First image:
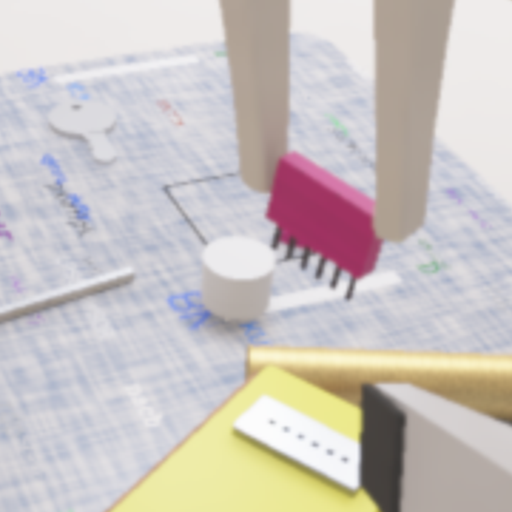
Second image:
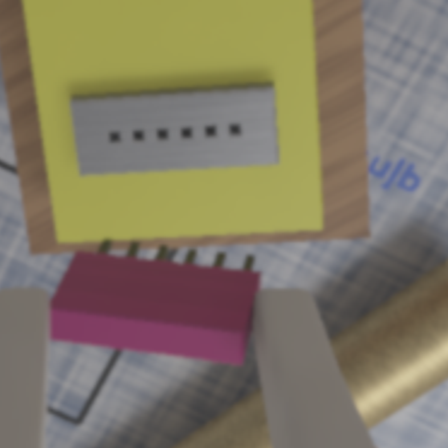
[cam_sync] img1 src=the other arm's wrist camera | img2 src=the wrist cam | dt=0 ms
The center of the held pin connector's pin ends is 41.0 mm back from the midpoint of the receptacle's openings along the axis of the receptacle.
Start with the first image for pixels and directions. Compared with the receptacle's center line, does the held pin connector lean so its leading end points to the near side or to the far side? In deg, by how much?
Far side, 2°
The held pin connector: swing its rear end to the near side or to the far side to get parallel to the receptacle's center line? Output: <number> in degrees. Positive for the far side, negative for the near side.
2
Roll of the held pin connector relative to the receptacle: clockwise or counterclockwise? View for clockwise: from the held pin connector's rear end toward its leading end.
Clockwise
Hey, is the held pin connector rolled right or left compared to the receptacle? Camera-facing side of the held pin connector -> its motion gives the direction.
Left
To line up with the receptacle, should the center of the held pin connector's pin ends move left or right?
Right
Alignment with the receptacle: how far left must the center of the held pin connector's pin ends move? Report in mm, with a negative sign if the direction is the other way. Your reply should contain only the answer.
-4.6
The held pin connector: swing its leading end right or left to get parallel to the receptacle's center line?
Right
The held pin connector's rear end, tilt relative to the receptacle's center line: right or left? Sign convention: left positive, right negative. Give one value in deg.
-6
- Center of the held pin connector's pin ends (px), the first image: (310, 273)
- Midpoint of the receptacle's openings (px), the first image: (308, 440)
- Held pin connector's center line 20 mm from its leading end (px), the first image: (335, 183)
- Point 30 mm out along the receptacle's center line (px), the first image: (327, 325)
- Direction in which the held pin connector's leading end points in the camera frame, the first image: [-0.10, 0.74, 0.67]
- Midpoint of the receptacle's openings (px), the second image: (174, 134)
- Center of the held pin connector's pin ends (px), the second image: (178, 250)
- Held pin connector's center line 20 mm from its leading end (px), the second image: (143, 336)
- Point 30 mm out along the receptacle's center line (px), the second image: (154, 225)
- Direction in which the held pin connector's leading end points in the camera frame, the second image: [0.25, -0.52, 0.82]
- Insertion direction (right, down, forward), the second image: [0.14, -0.50, 0.85]
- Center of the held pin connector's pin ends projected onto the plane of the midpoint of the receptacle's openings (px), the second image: (201, 120)
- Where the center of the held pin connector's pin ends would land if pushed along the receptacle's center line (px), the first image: (285, 436)
